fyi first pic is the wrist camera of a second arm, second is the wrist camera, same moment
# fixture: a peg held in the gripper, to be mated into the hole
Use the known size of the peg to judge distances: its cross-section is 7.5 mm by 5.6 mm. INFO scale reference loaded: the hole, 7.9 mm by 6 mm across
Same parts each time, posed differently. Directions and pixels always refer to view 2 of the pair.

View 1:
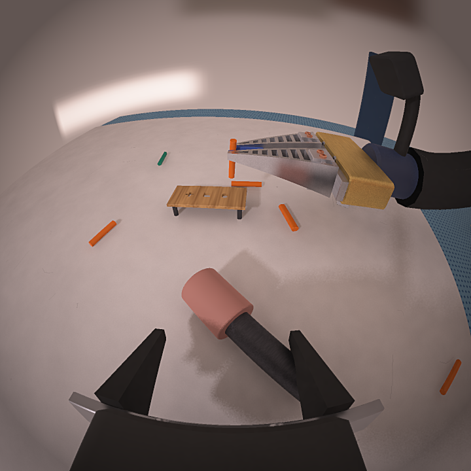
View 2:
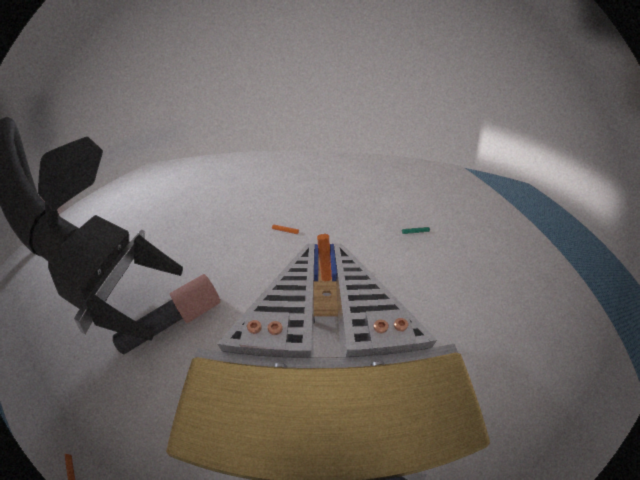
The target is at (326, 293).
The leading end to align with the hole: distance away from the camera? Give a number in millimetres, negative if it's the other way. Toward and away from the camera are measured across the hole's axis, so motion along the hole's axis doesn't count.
7.0

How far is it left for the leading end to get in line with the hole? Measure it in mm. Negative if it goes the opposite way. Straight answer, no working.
-0.5

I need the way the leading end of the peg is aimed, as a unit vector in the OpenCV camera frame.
[0.08, 0.80, 0.60]

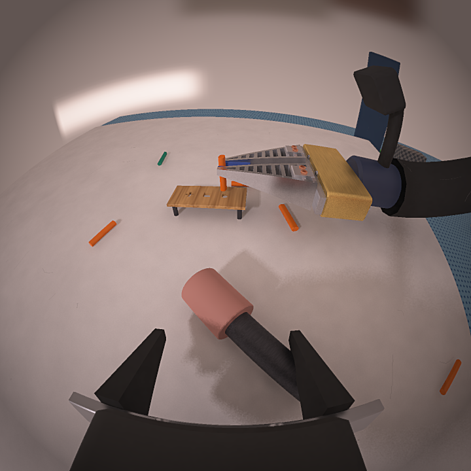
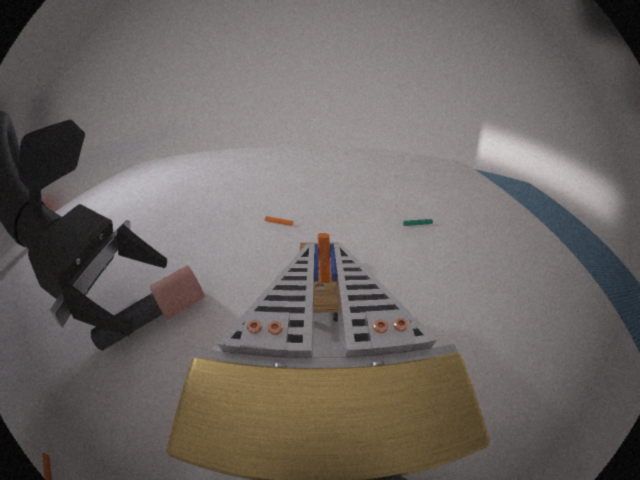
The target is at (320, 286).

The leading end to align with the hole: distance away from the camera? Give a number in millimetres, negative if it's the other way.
-1.5

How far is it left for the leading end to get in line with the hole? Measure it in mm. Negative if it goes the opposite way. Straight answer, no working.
3.7

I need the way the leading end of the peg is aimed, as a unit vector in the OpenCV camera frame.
[0.05, 0.84, 0.54]

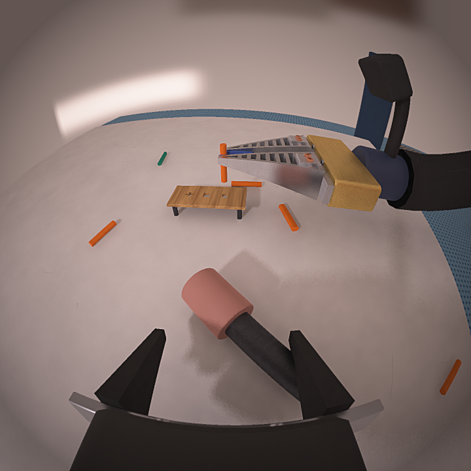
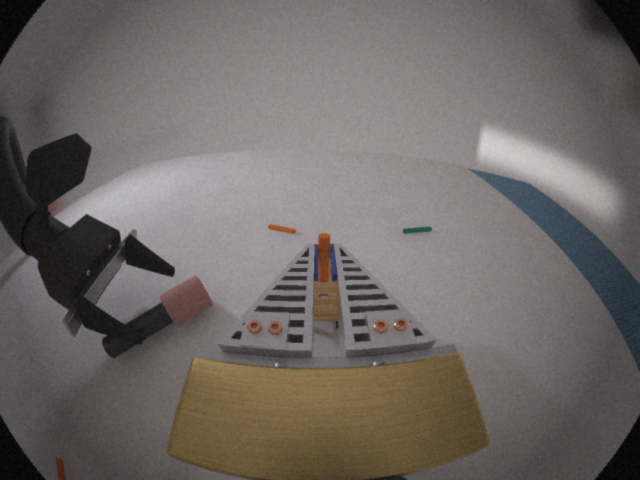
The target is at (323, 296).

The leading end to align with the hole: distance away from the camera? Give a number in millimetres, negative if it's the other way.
0.0

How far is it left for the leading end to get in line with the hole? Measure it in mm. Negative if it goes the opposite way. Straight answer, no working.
0.0

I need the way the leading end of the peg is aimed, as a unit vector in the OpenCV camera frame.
[0.00, 0.83, 0.55]

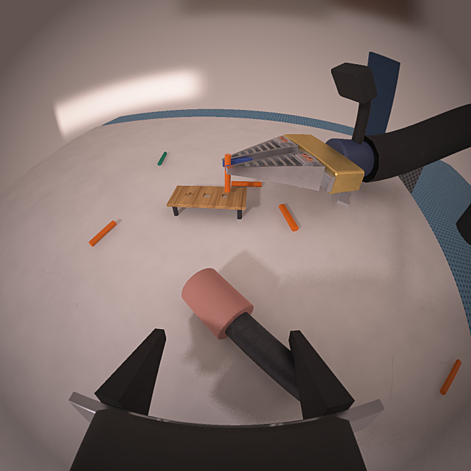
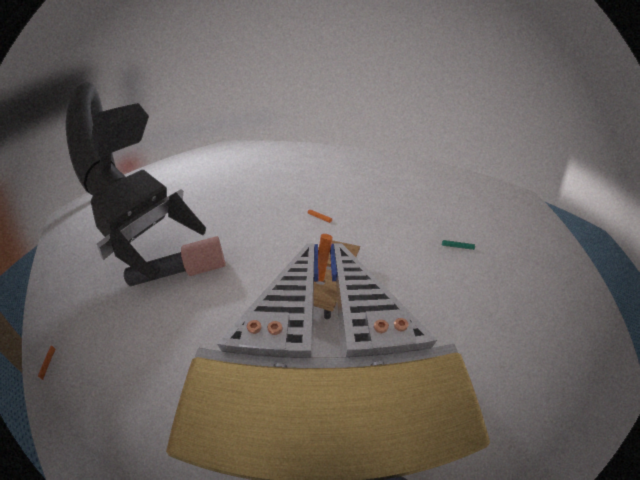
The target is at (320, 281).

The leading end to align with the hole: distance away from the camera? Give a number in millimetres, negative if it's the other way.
2.7

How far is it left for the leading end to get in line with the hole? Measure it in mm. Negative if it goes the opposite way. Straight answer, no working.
-1.1

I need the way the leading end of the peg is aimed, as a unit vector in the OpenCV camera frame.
[-0.13, 0.80, 0.59]

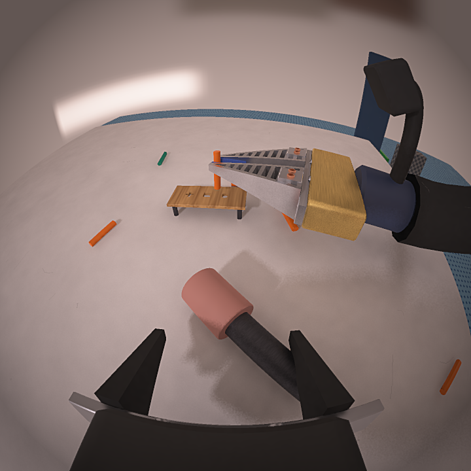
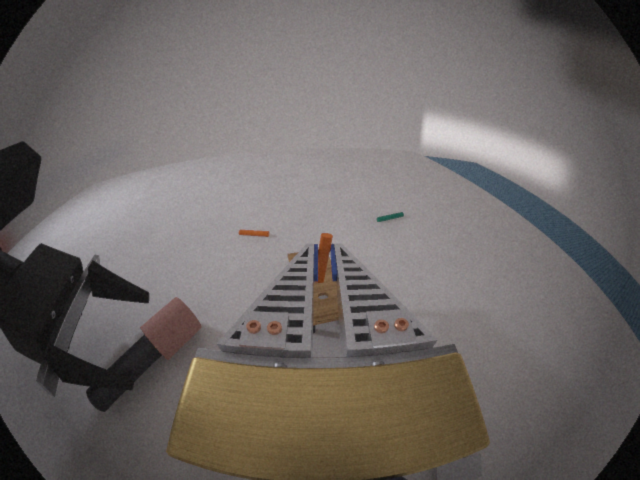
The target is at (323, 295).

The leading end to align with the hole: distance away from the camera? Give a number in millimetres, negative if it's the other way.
-6.0

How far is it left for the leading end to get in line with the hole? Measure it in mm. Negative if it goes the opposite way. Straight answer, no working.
-3.1

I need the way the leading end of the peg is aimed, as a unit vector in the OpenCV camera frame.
[-0.14, 0.84, 0.52]

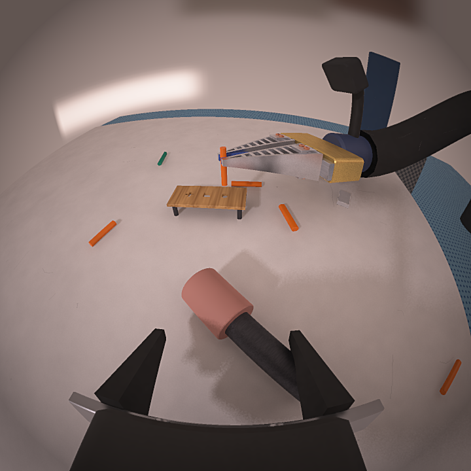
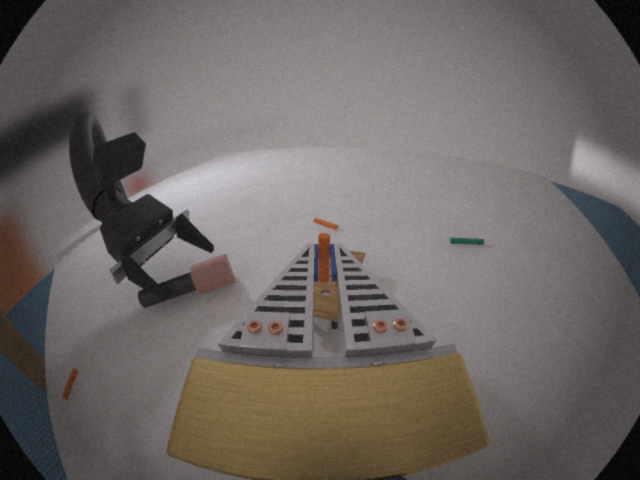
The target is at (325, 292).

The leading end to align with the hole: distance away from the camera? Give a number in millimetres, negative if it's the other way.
0.0

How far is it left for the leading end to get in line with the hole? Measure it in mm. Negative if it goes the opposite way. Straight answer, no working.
-0.2

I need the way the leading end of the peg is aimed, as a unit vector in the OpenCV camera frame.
[0.00, 0.83, 0.55]
